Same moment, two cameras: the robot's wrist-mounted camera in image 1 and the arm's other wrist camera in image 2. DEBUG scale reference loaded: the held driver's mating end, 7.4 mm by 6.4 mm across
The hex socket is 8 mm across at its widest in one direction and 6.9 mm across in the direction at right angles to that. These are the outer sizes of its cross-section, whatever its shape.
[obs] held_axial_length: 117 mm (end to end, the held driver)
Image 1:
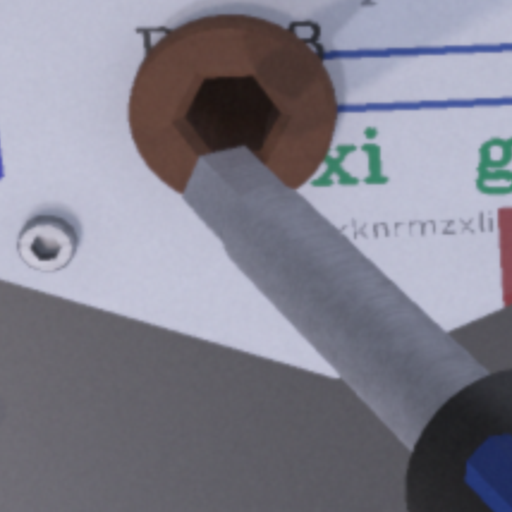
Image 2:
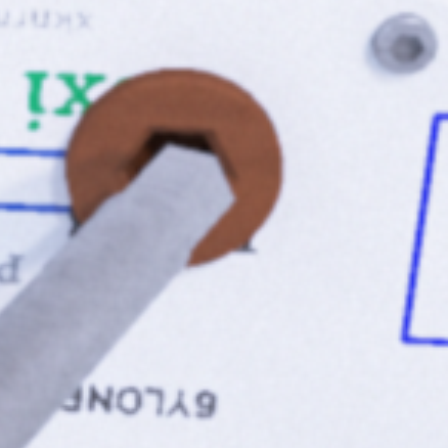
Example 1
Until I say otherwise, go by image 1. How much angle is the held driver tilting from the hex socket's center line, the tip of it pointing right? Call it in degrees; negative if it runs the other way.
-24
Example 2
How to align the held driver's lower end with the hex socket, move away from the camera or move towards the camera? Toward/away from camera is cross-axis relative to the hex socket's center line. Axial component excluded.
towards
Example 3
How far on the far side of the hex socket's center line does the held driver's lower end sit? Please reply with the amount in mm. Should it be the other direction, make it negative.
3
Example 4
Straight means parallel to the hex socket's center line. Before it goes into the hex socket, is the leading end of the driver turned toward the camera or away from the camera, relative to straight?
away
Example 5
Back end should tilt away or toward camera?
away
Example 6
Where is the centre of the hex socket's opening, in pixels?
x=231, y=118
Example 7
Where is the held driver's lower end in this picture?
x=224, y=185
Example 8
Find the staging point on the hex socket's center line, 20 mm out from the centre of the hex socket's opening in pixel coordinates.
x=203, y=222
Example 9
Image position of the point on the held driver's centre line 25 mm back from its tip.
x=340, y=301
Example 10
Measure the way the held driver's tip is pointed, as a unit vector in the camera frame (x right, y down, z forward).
[-0.54, -0.31, 0.79]
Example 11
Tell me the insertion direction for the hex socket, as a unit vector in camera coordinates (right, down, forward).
[-0.11, -0.38, 0.92]
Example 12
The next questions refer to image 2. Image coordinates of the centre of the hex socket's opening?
x=175, y=176
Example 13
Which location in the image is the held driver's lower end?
x=189, y=186
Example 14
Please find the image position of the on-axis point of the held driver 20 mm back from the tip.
x=91, y=292
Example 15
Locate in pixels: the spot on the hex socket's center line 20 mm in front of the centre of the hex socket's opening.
x=204, y=293
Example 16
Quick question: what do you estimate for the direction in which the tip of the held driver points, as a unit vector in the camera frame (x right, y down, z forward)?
[0.54, -0.35, 0.77]
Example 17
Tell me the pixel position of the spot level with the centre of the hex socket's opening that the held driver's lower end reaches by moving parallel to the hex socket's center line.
x=179, y=145
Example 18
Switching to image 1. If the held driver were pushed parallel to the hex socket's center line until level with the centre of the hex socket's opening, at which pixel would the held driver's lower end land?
x=234, y=148
